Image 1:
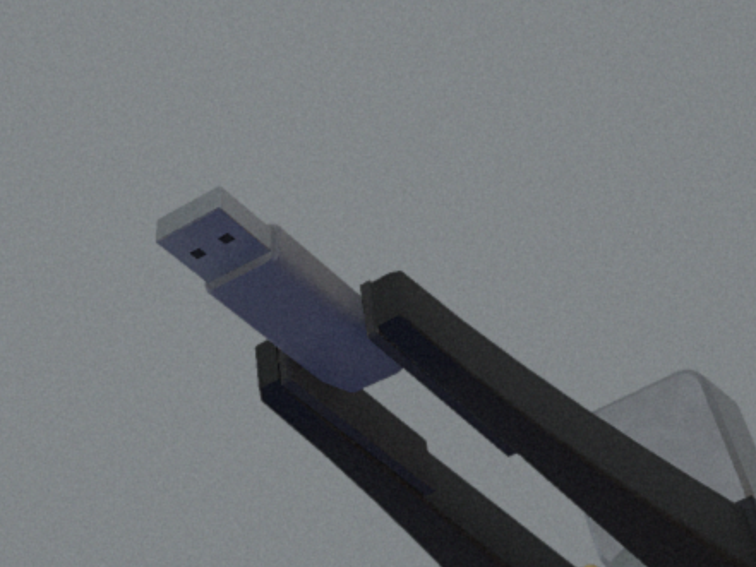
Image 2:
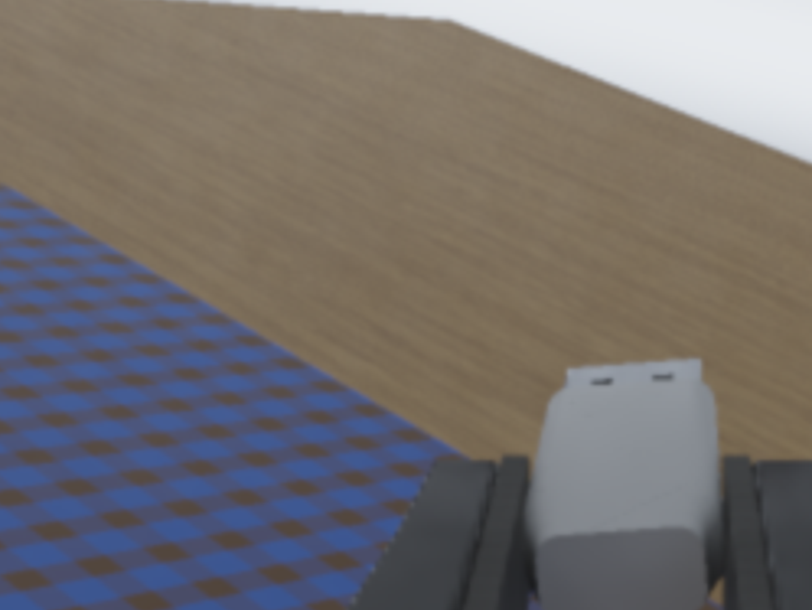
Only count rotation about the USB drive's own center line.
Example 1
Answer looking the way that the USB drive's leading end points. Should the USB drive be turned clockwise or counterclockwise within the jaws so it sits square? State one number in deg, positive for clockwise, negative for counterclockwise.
5

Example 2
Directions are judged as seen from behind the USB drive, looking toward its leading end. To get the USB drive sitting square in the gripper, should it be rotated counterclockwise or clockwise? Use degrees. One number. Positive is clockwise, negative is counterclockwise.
5

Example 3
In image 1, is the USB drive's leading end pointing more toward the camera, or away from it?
Toward
